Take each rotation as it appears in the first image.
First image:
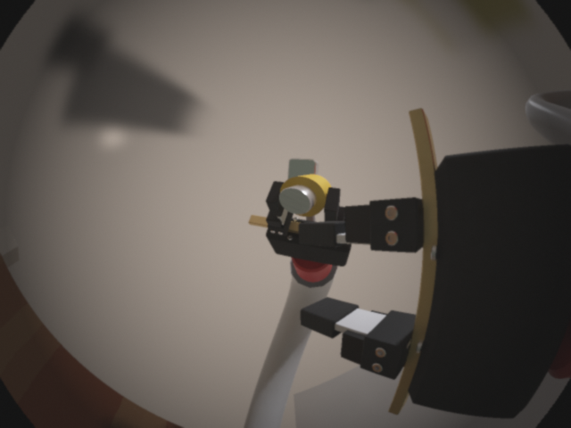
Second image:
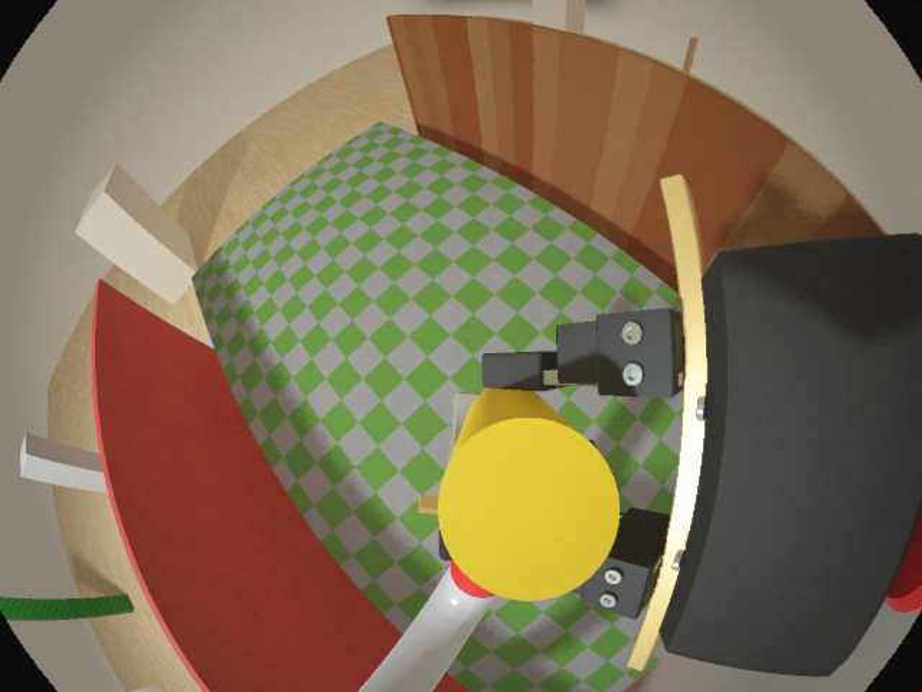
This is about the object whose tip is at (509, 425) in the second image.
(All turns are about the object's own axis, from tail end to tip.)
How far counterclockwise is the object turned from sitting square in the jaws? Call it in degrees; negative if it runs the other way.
-15
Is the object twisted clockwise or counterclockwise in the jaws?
clockwise
